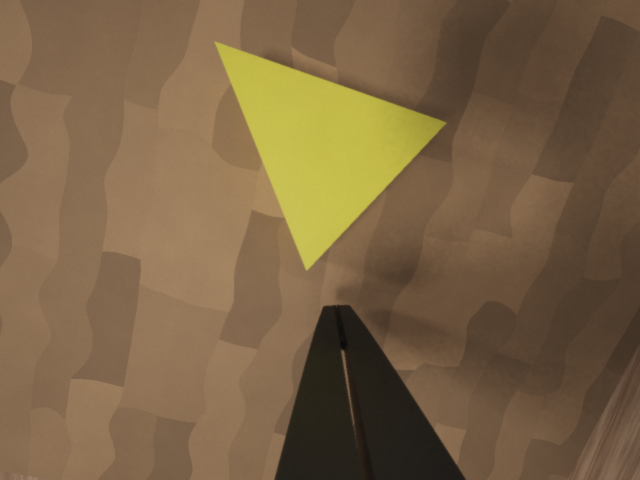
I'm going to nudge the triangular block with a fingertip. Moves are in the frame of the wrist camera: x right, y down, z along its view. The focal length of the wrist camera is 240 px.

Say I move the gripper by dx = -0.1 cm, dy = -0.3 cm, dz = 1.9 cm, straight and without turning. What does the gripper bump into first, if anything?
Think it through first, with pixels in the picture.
Path of the gripper's tip: (336, 308) to (332, 291)
Height above the table: 1.0 cm to -0.9 cm
After 1.0 cm, a finger hits the table at (331, 302).
Answer: The table
